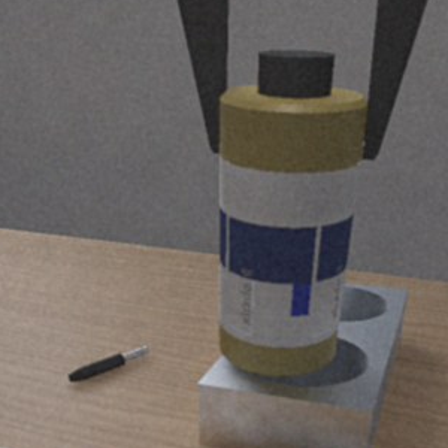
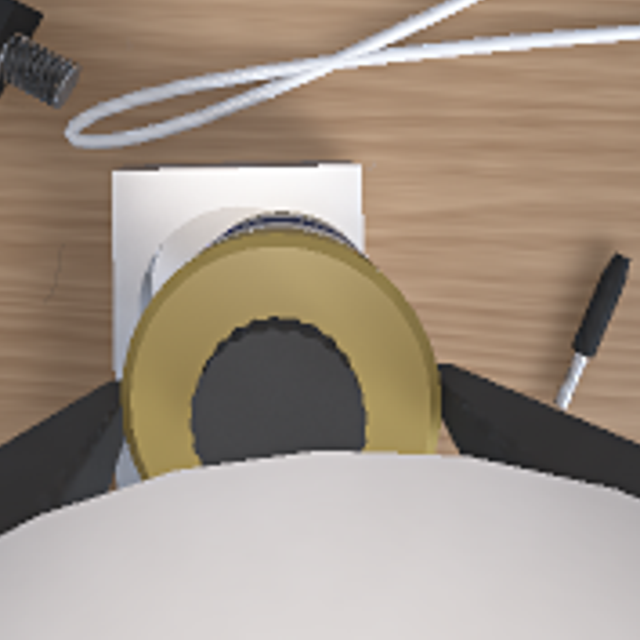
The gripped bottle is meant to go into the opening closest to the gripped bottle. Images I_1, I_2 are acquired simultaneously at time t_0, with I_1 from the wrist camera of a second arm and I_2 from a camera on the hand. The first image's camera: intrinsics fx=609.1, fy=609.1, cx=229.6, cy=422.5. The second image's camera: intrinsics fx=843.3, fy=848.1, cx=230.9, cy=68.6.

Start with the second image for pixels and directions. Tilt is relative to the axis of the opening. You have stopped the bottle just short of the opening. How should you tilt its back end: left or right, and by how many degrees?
Right, 3°

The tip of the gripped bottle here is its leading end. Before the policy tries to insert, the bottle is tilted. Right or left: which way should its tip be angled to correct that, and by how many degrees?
Left, 3 degrees

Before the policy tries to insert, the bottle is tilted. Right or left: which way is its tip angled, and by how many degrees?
Right, 3 degrees

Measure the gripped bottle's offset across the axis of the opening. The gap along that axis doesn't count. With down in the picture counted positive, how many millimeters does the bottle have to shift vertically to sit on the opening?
2 mm

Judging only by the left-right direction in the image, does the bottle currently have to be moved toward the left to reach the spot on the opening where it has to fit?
Yes

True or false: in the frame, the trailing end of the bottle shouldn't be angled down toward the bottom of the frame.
False

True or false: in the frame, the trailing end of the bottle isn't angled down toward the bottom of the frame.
True
